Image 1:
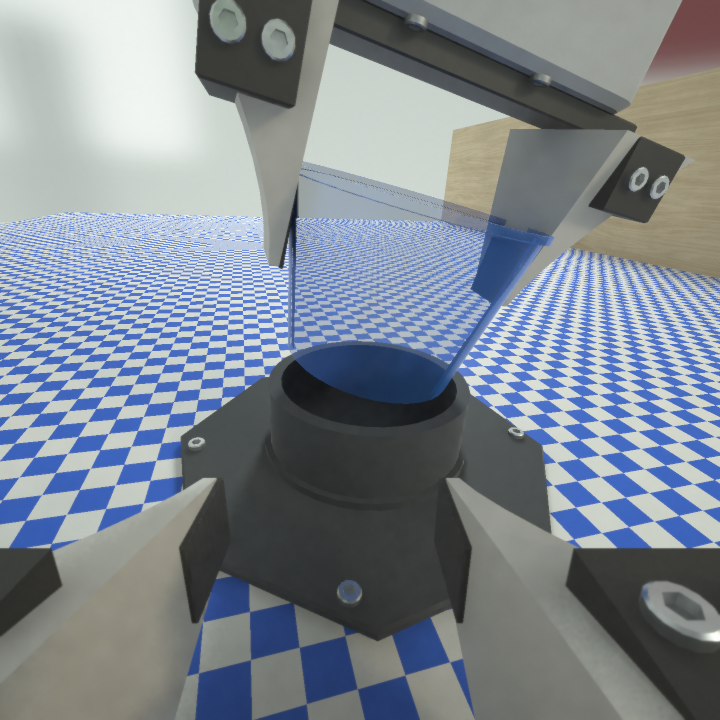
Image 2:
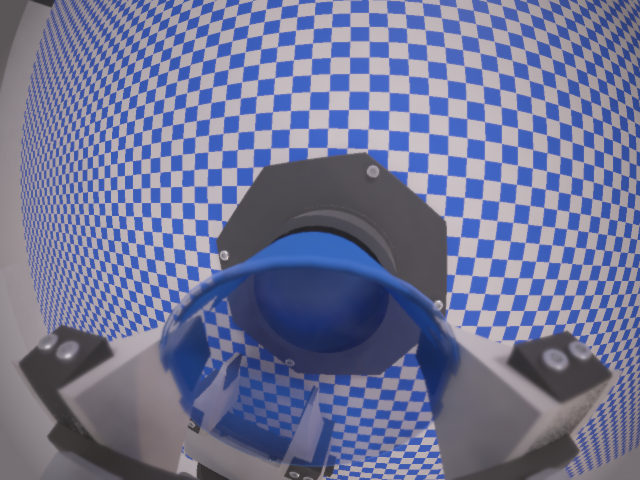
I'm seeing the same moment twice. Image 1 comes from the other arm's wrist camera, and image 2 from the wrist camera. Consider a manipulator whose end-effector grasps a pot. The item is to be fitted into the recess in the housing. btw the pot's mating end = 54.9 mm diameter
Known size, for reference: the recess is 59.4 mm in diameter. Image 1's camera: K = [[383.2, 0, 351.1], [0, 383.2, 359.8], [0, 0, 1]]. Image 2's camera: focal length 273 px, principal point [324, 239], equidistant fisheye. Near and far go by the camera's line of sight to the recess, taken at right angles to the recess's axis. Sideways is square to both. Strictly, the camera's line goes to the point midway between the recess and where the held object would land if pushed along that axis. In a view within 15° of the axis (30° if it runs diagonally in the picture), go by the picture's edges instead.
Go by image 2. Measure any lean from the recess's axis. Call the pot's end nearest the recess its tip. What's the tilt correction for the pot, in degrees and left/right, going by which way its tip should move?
12° right

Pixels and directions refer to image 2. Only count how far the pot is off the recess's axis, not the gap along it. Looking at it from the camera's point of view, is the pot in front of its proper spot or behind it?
front

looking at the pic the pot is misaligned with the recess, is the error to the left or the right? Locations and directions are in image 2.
to the left

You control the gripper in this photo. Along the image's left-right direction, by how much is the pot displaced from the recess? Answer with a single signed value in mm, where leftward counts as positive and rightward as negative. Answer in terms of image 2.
+0.9 mm

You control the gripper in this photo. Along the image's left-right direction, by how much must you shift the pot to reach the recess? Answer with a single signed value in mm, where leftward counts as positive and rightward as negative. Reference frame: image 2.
-0.9 mm
